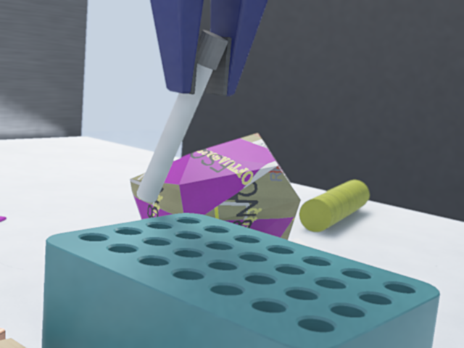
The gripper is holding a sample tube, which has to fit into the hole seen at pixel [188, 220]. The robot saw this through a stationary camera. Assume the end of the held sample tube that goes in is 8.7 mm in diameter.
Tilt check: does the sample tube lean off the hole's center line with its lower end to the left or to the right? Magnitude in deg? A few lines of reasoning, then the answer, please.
Lower end at (145, 197)
50 mm back along its center line: (192, 88)
If it were straight, that would be at (153, 76)
The difference has a component of 39.7 px to the right
At about 2.53 px/mm, that's 39.7 / 2.53 = 15.7 mm
Its top leans asin(15.7 / 50) = 18° that way, so its lower end points to the left
=> Left, 18 deg
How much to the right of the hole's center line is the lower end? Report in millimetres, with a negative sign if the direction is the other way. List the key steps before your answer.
Lower end at (145, 197), hole at (188, 220)
Gap along the axis ≈ 3.0 mm
Pushed straight in, it lands at (145, 204)
Its miss has a component of 43.7 px to the left
Scale that way ≈ 2.5 px/mm
Offset = 43.7 / 2.5 = 17.5 mm
=> -17.5
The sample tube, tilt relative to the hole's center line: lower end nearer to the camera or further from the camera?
Further
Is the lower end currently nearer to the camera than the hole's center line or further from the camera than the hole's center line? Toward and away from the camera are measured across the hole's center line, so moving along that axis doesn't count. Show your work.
Lower end at (145, 197), hole at (188, 220)
Gap along the axis ≈ 3.0 mm
Pushed straight in, it lands at (145, 204)
Its miss has a component of 12.4 px further from the camera
Scale that way ≈ 0.59 px/mm
Offset = 12.4 / 0.59 = 21.0 mm
=> Further
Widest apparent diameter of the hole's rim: 24 px
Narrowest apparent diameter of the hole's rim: 6 px
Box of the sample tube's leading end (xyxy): [137, 193, 154, 202]
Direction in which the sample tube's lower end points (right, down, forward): [-0.40, 0.87, 0.28]
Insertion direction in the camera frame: [-0.09, 0.98, 0.18]
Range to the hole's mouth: 25.6 cm
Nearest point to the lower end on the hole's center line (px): (188, 212)
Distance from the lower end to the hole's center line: 27.4 mm
